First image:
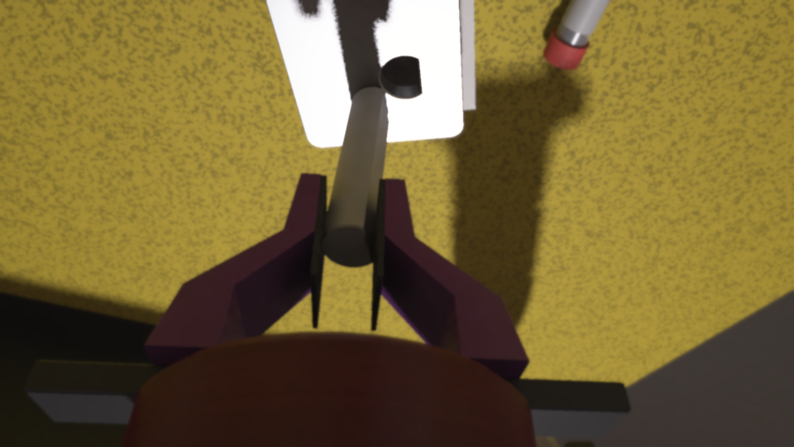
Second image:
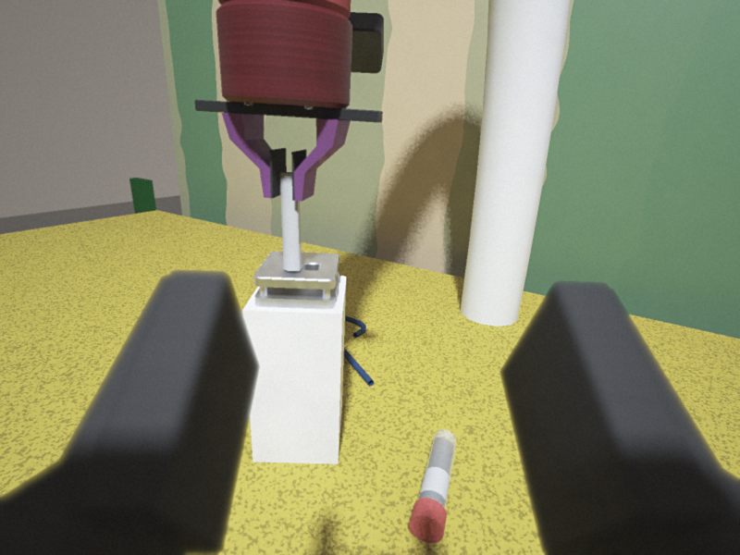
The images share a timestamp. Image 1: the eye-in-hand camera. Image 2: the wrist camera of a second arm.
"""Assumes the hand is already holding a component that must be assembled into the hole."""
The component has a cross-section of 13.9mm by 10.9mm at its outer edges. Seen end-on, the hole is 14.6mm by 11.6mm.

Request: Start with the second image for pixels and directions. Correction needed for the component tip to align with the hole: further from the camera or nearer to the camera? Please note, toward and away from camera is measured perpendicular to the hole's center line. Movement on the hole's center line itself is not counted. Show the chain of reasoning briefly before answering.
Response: The second image: tip at (294, 268), hole at (312, 266)
The first image: tip at (373, 106), hole at (405, 78)
Let g be the gap along the axis, d the offset away from the second image's camera, and s the offset to the right in the second image
s ≈ -11.6 mm
In the second image it looks -1.5 mm out along the axis: 0.94 g + 0.33 d + 0.01 s = -1.5
In the first image it looks 8.4 mm out along the axis: 0.57 g - 0.8 d - 0.19 s = 8.4
Solving: g = 1.0 mm, d = -7.0 mm
So: Further
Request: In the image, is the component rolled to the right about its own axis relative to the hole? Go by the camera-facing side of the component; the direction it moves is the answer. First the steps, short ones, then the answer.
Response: Across its tip, its midline runs from (286, 268) to (302, 268)
Matched to the hole, that would run from (286, 268) to (302, 269)
So it's rolled about 2° to the right
So: Yes
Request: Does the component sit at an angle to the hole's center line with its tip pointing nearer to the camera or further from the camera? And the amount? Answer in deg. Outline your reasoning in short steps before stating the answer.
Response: If it were straight, the component would be seen about 71° from end-on
It's seen about 77° from end-on
Its rear end leans 77 - 71 = 6° further from the camera, so its tip points nearer to the camera
So: Nearer, 6°
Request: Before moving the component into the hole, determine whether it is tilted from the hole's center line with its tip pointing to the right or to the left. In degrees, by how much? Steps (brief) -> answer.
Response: Tip at (294, 268)
50 mm back along its center line: (291, 189)
If it were straight, that would be at (293, 190)
The difference has a component of 1.5 px to the left
At about 1.67 px/mm, that's 1.5 / 1.67 = 0.9 mm
Its rear end leans asin(0.9 / 50) = 1° that way, so its tip points to the right
So: Right, 1°
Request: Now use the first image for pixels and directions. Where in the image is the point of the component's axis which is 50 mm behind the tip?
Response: (355, 216)
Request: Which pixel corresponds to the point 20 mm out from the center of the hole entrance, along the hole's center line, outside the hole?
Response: (405, 121)
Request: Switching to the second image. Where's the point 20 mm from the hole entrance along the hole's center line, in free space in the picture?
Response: (312, 237)
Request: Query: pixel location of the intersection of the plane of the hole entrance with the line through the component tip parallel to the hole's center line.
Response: (294, 270)
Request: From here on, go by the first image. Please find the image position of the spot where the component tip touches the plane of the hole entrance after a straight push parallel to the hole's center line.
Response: (373, 104)
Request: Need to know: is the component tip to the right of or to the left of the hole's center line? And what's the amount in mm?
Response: Left, 9.1 mm
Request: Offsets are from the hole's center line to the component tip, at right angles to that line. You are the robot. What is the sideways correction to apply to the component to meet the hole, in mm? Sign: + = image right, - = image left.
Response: +9.1 mm
